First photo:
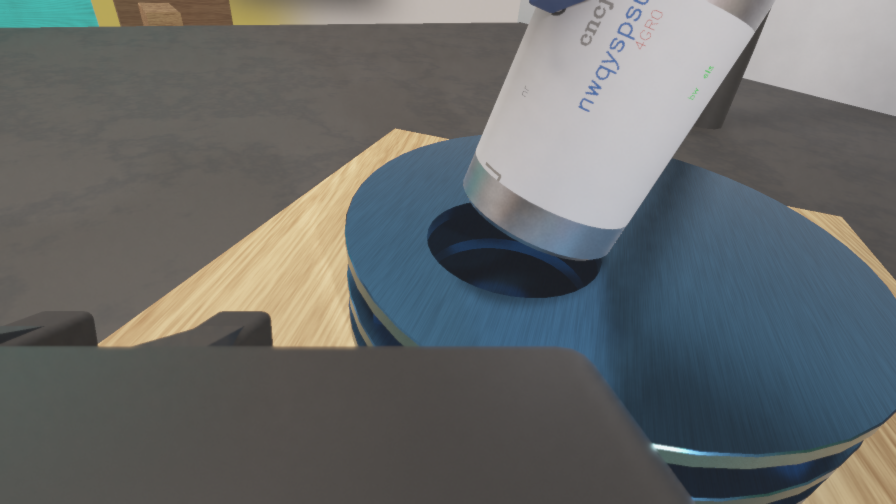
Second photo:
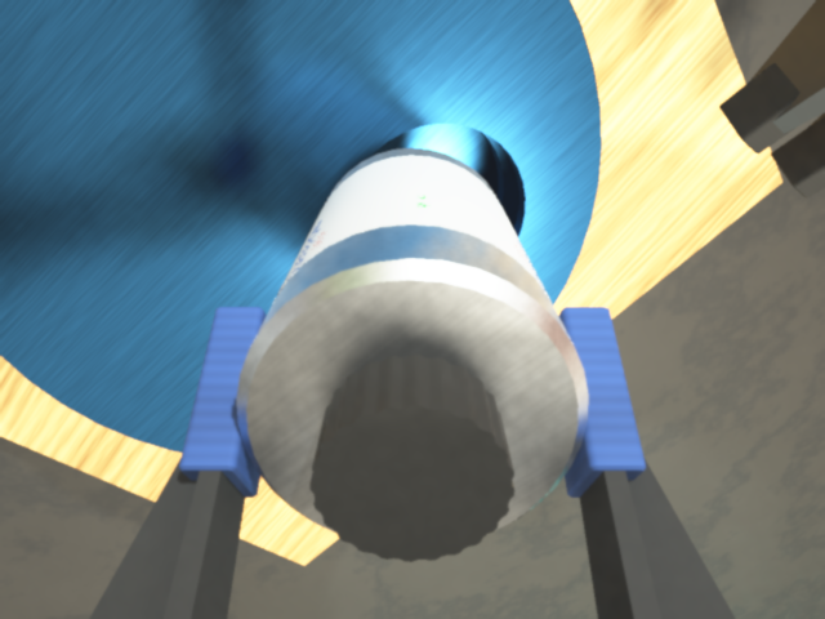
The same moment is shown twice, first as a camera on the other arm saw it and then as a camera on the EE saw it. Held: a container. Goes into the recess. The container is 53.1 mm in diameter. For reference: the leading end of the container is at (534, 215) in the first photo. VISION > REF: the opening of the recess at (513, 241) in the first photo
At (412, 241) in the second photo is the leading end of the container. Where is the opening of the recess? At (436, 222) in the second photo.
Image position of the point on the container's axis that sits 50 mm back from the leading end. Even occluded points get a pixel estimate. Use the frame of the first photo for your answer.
(613, 66)
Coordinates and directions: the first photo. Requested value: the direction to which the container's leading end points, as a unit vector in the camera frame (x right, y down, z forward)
[-0.35, 0.79, 0.50]
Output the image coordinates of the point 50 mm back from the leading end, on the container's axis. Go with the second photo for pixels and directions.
(412, 320)
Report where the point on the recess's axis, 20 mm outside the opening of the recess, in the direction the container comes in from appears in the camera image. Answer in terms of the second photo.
(457, 250)
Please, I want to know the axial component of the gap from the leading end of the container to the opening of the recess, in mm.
6.9 mm
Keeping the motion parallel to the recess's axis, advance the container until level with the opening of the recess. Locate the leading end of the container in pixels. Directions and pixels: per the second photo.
(406, 231)
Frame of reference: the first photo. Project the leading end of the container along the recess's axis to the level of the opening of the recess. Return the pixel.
(530, 232)
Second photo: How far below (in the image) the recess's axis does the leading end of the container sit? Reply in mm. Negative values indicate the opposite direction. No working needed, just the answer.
+2.0
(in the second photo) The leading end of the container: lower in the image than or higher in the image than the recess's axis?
Lower
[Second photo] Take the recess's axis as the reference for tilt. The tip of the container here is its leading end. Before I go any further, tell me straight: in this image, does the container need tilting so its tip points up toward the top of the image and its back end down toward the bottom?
Yes
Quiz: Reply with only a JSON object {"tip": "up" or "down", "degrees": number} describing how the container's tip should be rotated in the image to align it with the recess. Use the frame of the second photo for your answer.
{"tip": "up", "degrees": 6}
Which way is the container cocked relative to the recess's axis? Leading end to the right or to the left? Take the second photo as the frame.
Right
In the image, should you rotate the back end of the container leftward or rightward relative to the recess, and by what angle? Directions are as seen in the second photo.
Rightward, 15°
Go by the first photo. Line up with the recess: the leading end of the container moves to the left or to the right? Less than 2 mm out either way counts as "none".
Left
